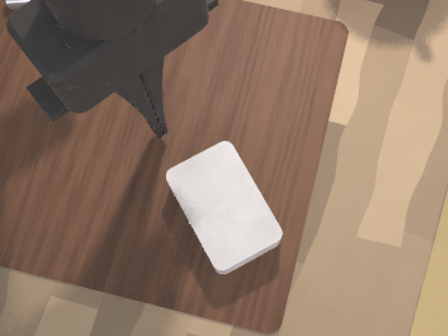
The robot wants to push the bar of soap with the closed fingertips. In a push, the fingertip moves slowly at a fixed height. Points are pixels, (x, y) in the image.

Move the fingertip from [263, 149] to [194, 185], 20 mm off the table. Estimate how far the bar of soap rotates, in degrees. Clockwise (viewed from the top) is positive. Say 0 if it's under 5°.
-40
